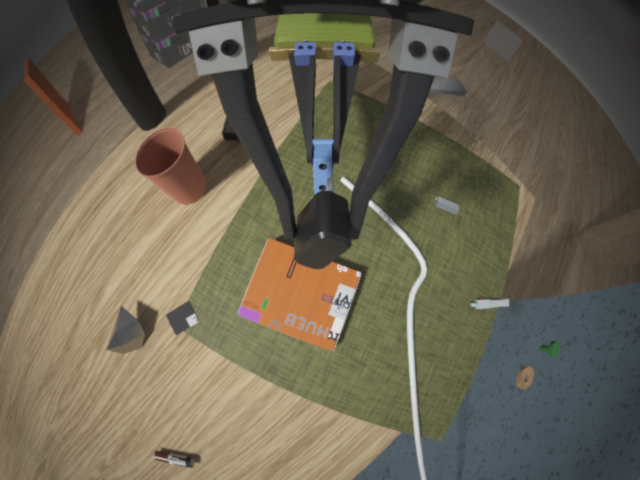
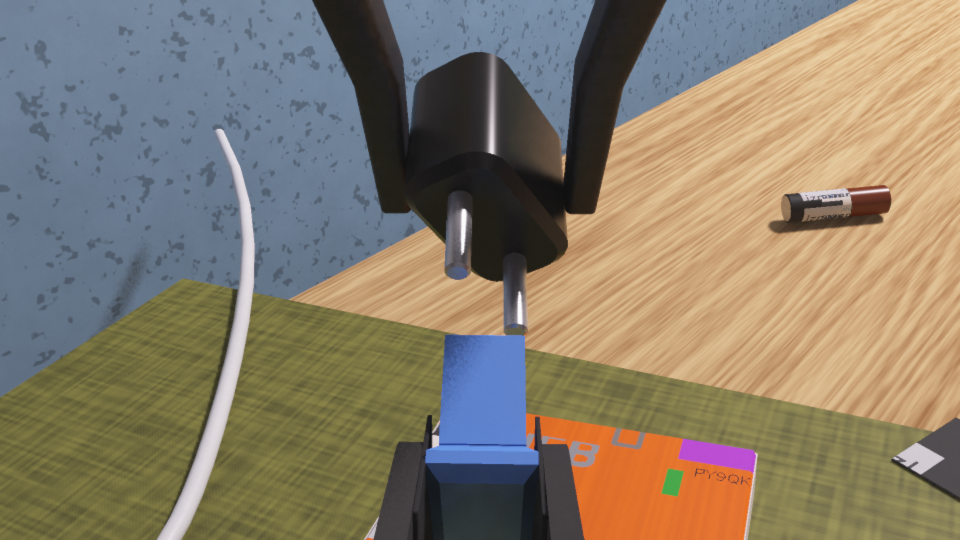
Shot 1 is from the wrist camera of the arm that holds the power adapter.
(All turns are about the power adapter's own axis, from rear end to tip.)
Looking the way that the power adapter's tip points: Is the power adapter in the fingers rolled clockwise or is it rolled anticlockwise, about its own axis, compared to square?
clockwise

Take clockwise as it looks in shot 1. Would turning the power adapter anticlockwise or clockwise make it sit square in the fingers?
anticlockwise

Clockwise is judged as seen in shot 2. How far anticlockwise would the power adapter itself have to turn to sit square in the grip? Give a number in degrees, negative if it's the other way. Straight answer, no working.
-31
